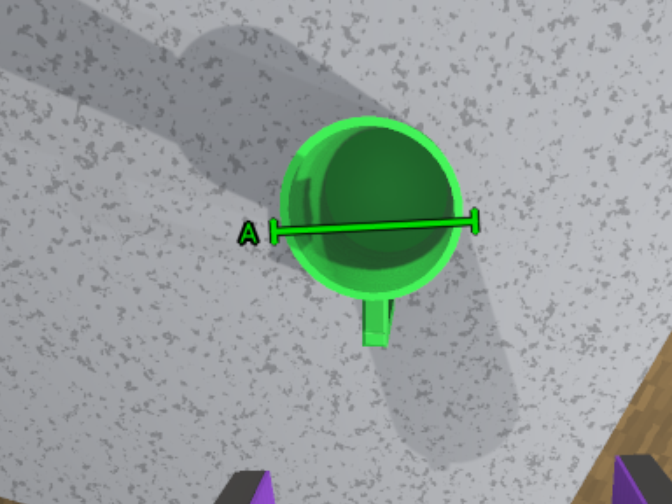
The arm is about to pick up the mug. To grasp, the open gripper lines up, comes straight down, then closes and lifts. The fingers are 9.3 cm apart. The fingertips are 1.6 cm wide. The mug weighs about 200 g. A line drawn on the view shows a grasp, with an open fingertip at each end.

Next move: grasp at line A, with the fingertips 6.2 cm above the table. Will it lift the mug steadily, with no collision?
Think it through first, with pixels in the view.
Open fingertips: (273, 231) and (475, 221)
Way in: clear.
The fingers overlap it by 2.4 cm from their tips.
Width at the pads: 7.4 cm
Once gripped, the pads press on it head-on.
Weight: about 200 g
Center of mass: (381, 211), 0.4 cm horizontally from the middle of where it's gripped
The pads can hold that.
Answer: Yes
